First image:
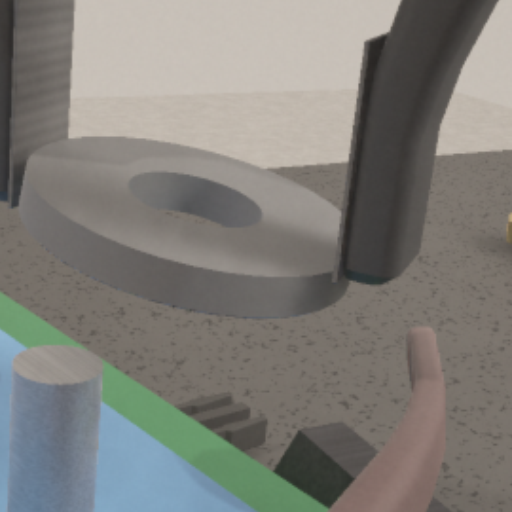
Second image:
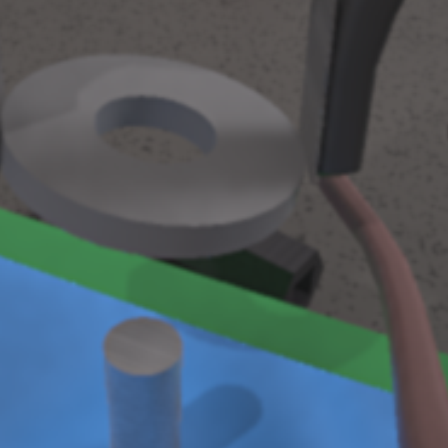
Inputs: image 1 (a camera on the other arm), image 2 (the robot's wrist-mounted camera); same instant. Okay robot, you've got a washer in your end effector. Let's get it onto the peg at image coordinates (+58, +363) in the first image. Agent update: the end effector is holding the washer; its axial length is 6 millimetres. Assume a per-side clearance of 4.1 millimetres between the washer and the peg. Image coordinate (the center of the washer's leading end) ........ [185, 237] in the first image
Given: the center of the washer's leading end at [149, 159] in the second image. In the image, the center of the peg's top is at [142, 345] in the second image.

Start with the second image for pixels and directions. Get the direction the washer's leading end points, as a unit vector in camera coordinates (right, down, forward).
[-0.16, 0.79, 0.59]

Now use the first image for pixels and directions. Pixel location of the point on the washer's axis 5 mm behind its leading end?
[194, 202]

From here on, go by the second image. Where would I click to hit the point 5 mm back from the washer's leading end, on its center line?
[155, 131]

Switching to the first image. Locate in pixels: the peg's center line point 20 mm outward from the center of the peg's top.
[66, 188]

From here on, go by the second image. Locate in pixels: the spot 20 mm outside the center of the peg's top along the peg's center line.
[139, 217]

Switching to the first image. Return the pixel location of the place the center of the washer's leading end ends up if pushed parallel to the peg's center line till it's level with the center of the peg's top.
[182, 281]

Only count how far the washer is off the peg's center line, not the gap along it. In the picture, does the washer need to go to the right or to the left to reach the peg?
It needs to go to the left.

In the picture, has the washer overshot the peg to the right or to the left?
It has overshot to the right.

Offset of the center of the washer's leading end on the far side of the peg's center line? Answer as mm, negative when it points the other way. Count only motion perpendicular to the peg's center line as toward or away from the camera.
+27.8

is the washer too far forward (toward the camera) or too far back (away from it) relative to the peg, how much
too far back, 27.8 mm

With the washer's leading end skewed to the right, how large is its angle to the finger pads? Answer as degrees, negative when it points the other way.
-9

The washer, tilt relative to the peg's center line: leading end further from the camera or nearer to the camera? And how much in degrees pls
Further, 4 degrees

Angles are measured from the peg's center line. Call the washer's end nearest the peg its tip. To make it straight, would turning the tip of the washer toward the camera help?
Yes

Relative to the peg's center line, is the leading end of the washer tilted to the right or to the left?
Left

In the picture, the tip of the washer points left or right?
left

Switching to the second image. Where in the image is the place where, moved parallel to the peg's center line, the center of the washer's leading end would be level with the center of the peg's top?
[150, 193]

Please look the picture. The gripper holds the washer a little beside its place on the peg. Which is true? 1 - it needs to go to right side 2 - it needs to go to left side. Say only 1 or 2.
2

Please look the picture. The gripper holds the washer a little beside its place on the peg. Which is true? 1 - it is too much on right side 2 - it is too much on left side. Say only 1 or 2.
1
